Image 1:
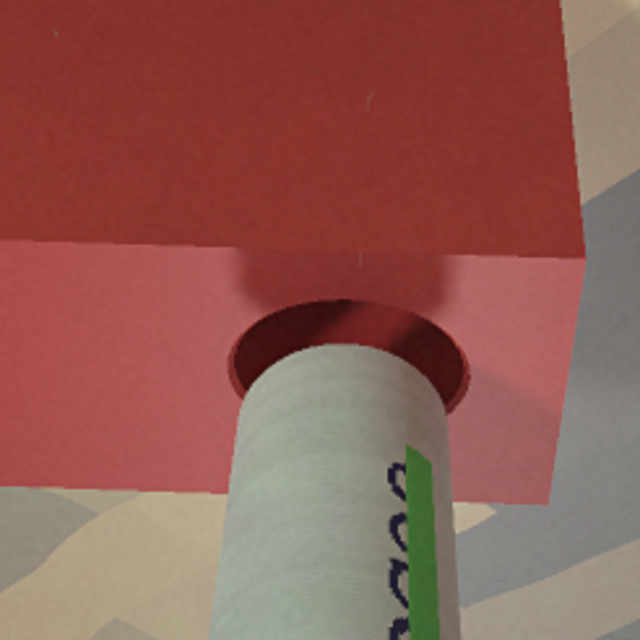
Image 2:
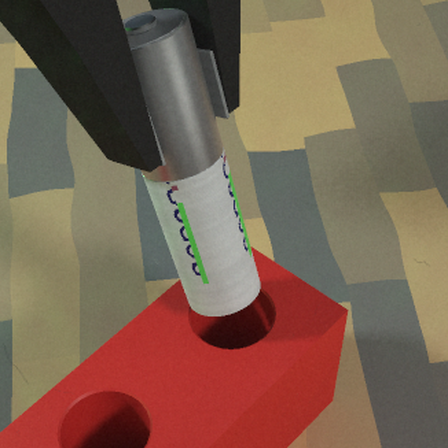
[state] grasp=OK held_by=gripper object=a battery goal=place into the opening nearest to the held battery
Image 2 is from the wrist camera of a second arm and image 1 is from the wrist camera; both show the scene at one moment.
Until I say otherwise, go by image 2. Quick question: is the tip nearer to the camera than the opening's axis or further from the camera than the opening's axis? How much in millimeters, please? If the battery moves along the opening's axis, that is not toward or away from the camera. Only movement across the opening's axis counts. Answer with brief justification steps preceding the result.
Image 2: tip at [224, 293], opening at [231, 313]
Image 1: tip at [343, 428], opening at [348, 374]
Let g be the gap along the axis, d the offset away from image 2's camera, and s the offset to the right in image 2
s ≈ -1.6 mm
In image 2 it looks 5.1 mm out along the axis: 0.6 g + 0.8 d + 0.01 s = 5.1
In image 1 it looks 4.5 mm out along the axis: 0.84 g - 0.4 d + 0.38 s = 4.5
Solving: g = 6.7 mm, d = 1.4 mm
=> Further, 1.4 mm

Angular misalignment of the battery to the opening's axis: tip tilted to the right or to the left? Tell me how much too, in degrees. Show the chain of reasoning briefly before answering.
Tip at [224, 293]
50 mm back along its center line: [164, 102]
If it were straight, that would be at [215, 129]
The difference has a component of 51.4 px to the left
At about 5.09 px/mm, that's 51.4 / 5.09 = 10.1 mm
Its back end leans asin(10.1 / 50) = 12° that way, so its tip points to the right
=> Right, 12°

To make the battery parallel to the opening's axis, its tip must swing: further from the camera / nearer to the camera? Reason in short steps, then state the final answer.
If it were straight, the battery would be seen about 38° from end-on
It's seen about 53° from end-on
Its back end leans 53 - 38 = 15° further from the camera, so its tip points nearer to the camera
=> Further

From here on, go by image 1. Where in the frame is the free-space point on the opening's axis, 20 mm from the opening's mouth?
[336, 593]

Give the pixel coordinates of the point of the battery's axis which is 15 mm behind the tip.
[338, 563]

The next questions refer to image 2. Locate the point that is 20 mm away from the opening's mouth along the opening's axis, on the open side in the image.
[229, 261]

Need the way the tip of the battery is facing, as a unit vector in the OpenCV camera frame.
[0.24, 0.68, 0.69]

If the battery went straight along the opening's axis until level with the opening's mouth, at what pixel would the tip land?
[225, 309]

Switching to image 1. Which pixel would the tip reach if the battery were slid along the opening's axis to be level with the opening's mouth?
[346, 361]
